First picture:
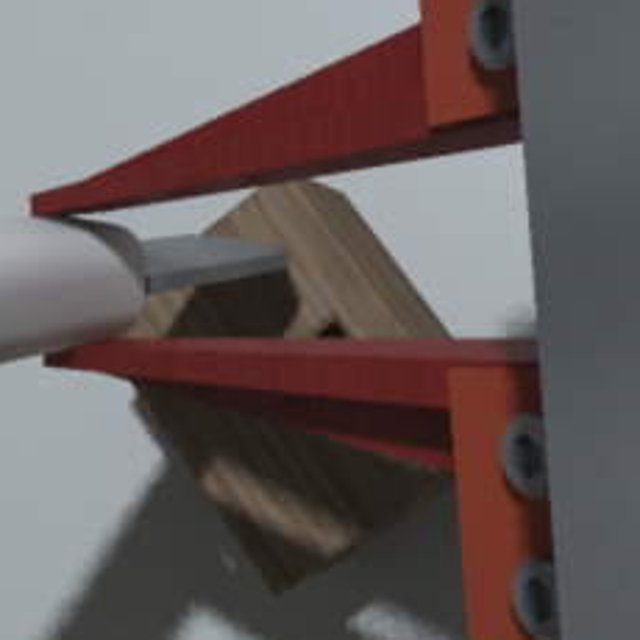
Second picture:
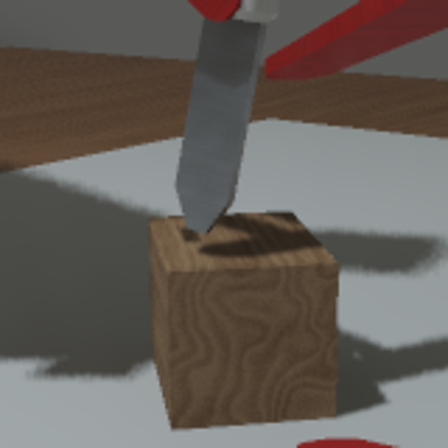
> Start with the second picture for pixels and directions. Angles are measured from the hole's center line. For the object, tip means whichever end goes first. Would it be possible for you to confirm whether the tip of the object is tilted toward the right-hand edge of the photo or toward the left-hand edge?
It is tilted toward the left-hand edge.
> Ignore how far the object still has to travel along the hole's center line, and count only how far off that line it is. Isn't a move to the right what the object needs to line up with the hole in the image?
No
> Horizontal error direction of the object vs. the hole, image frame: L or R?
R
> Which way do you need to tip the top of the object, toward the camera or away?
toward
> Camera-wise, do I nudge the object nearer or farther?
farther
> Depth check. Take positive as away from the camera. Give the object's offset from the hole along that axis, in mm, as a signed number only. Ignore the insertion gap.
-20.6
